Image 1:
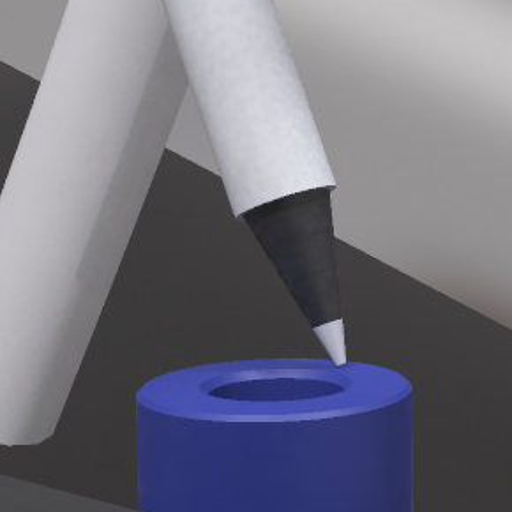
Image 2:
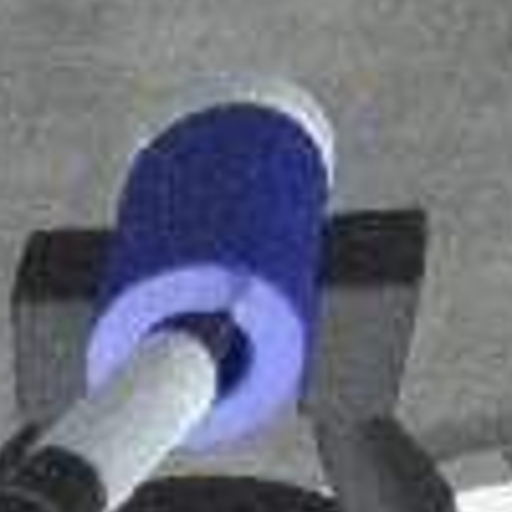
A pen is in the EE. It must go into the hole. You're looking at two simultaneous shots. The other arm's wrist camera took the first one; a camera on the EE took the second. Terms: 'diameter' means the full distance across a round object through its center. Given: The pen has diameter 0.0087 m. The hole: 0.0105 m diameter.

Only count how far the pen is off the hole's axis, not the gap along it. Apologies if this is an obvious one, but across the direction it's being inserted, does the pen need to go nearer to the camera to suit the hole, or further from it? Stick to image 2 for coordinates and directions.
further
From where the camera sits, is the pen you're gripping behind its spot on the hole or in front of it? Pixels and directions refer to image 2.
In front
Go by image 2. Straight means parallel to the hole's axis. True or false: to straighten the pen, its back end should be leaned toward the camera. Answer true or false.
false
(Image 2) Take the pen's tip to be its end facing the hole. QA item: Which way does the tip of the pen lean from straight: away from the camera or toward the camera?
The tip leans 7° away from the camera.
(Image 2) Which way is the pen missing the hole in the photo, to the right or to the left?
It's missing it to the right.
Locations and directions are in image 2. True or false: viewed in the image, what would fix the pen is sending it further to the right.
False
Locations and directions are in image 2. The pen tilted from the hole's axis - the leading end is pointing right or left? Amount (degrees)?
right, 20°
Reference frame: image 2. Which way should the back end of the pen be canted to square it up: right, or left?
It should be canted right.
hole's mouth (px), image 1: [276, 384]
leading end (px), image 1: [341, 364]
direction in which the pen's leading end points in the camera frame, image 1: [0.32, 0.95, -0.02]
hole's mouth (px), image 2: [191, 362]
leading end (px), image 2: [239, 303]
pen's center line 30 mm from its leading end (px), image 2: [83, 468]
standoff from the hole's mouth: 0.3 mm
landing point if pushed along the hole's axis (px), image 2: [240, 301]
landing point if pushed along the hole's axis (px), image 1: [341, 367]
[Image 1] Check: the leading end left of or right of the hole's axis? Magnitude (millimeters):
right, 5.1 mm
